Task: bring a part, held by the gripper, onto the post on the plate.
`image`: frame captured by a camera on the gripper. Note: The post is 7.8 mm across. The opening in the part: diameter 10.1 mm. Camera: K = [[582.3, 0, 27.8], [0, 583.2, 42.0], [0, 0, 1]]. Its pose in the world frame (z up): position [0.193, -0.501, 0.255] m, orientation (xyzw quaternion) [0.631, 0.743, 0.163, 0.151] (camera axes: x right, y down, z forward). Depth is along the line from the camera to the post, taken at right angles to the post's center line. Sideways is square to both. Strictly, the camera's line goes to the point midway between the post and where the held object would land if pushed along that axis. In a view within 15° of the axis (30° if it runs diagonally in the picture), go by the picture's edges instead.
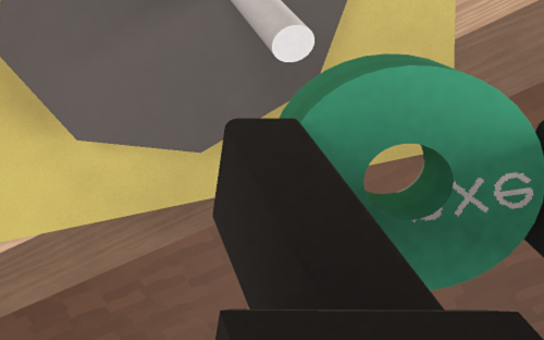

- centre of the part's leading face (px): [382, 159]
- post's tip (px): [293, 43]
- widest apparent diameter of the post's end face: 44 px
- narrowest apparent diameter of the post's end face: 35 px
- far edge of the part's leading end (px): [455, 238]
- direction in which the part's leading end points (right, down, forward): [0.19, -0.17, 0.97]
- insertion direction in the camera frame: [0.02, -0.43, 0.90]
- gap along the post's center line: 33.0 mm
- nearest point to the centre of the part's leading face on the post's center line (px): [387, 149]
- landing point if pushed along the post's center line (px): [290, 52]

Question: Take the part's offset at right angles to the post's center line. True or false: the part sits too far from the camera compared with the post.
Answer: True

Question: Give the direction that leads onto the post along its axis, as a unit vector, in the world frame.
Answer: [0.00, 0.00, -1.00]

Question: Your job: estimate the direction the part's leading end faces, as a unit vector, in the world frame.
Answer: [0.23, 0.21, -0.95]

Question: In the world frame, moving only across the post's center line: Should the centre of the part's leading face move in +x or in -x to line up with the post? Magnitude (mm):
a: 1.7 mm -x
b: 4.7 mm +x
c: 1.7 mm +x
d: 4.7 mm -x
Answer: a

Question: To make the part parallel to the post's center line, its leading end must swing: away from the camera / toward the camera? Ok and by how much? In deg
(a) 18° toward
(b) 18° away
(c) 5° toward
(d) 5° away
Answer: a
